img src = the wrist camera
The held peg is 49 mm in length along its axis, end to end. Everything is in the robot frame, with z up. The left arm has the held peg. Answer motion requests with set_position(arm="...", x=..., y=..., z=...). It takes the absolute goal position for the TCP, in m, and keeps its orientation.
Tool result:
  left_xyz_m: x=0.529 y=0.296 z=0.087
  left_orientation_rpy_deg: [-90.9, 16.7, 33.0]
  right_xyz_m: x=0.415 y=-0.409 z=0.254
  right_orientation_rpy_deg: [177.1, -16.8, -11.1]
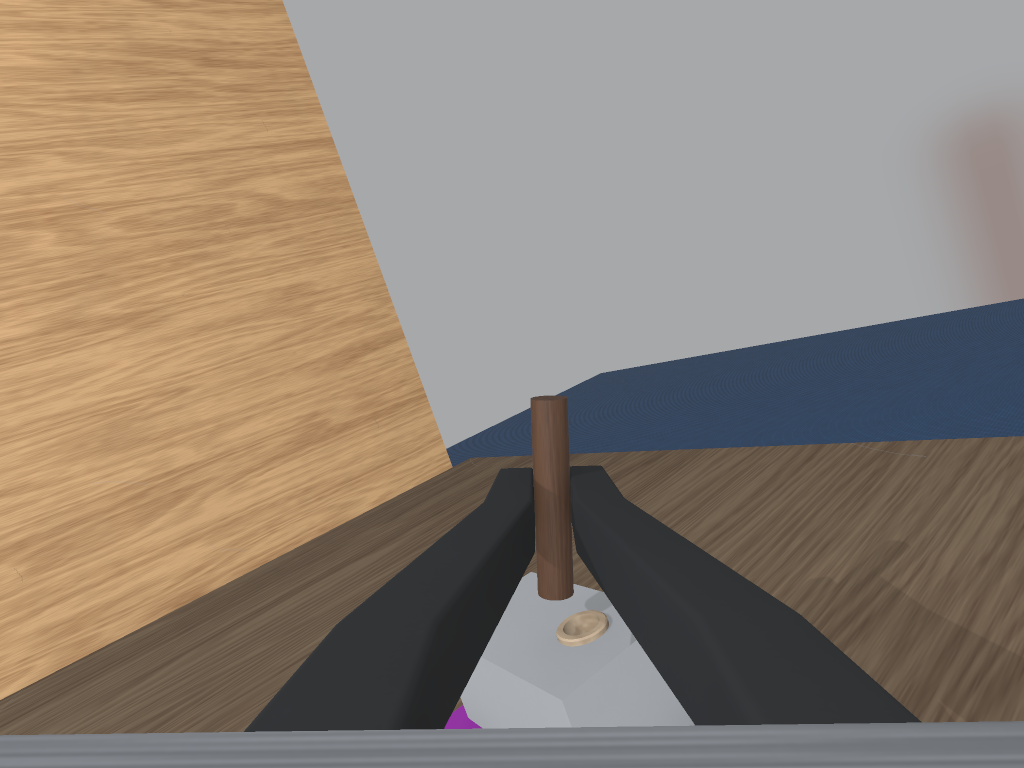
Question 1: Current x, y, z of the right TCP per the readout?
x=0.415 y=-0.409 z=0.254
